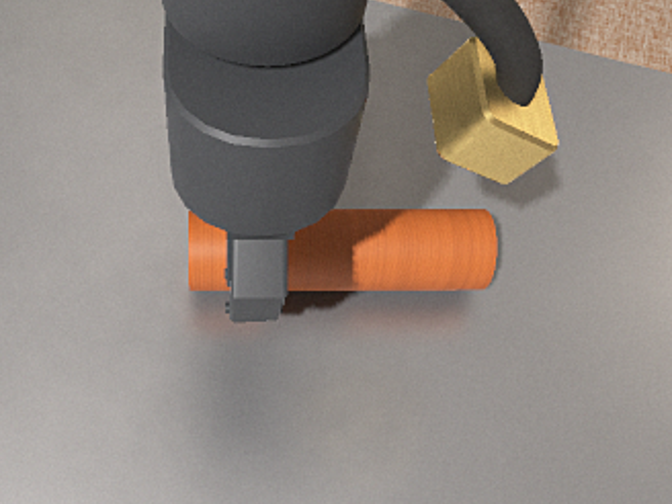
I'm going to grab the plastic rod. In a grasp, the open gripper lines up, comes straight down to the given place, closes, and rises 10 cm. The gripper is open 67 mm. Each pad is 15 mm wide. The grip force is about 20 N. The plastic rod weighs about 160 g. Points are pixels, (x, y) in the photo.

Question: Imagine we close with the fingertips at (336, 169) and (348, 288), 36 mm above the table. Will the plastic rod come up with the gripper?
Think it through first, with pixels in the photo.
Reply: Way in: clear.
The fingers overlap it by 4 mm from their tips.
They meet a corner or a slope.
That's too steep for friction to hold.
Answer: No.
